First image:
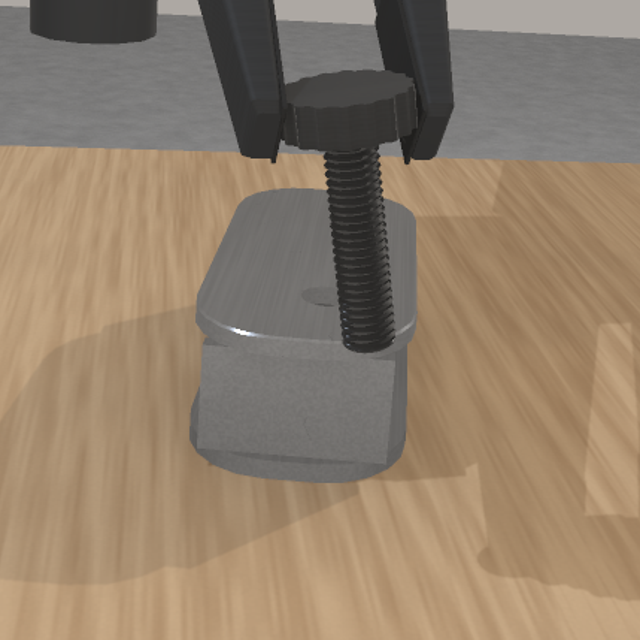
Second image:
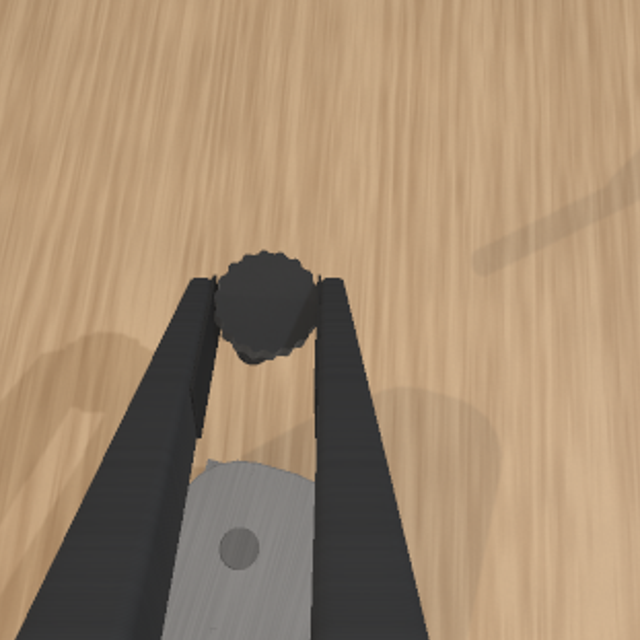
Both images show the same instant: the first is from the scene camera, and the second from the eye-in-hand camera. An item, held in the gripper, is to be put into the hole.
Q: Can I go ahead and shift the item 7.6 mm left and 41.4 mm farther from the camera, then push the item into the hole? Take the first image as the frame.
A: Not yet. Tilt the item's tail end 10° right and 3° farther from the camera, pivoting on its tip. Then make that move, and push it straight in.
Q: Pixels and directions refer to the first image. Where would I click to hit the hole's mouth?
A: (325, 296)
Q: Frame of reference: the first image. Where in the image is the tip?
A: (369, 340)
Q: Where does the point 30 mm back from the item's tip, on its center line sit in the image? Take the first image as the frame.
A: (350, 143)
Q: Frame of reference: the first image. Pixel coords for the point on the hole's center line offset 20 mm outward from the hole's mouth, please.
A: (333, 190)
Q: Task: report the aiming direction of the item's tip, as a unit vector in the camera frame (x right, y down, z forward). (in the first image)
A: [0.08, 0.97, 0.24]
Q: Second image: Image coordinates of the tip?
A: (253, 348)
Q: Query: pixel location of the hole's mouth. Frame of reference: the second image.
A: (239, 548)
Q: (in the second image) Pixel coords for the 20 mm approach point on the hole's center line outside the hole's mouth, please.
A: (227, 549)
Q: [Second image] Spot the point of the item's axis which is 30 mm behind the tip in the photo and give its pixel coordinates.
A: (264, 312)
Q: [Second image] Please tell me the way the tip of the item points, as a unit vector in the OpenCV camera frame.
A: [-0.17, 0.33, 0.93]
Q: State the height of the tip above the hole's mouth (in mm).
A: 11.3 mm
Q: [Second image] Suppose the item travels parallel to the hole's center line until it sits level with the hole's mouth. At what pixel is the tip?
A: (258, 359)
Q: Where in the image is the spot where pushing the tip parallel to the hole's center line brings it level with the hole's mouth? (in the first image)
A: (363, 412)
